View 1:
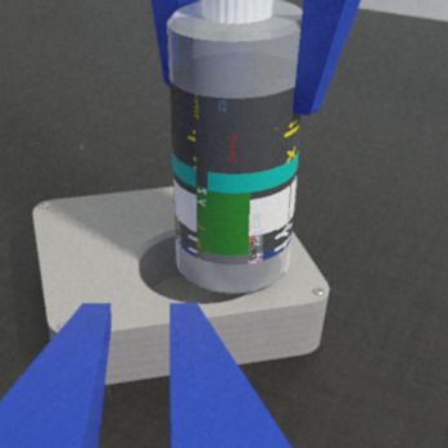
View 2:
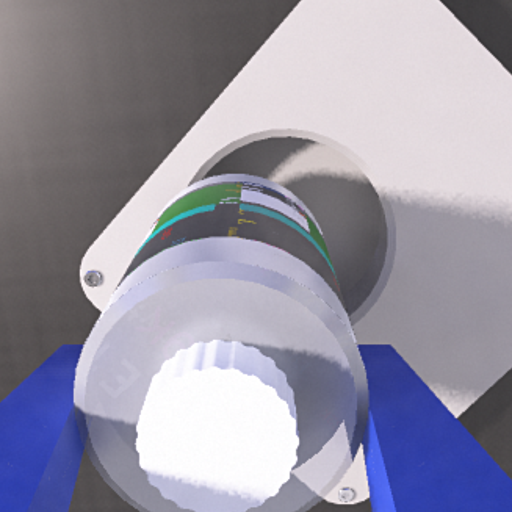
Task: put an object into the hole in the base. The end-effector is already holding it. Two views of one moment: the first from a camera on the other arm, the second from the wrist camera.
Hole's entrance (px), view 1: (200, 262)
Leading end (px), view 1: (232, 263)
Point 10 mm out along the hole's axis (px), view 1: (201, 241)
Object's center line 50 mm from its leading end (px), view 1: (234, 146)
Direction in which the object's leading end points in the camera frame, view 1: [0.04, 0.79, 0.62]
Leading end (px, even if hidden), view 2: (236, 264)
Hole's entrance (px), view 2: (284, 243)
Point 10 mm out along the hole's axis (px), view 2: (283, 252)
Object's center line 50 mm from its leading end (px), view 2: (230, 323)
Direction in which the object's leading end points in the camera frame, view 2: [0.00, -0.34, 0.94]
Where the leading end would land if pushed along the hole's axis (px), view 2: (236, 263)
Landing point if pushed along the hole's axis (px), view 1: (232, 266)

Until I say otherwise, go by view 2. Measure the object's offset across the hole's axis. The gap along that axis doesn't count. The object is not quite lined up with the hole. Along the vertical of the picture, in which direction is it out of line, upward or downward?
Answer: Downward

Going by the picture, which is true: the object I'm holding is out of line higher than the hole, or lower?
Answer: lower

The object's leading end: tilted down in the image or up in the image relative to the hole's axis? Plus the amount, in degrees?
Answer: 0°

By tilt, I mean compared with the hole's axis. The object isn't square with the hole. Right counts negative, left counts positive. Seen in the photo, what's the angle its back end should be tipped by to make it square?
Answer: 3°

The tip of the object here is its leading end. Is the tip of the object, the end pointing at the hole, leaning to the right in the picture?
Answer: No

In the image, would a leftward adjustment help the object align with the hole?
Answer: No

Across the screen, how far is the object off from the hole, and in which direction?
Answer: 12 mm to the left
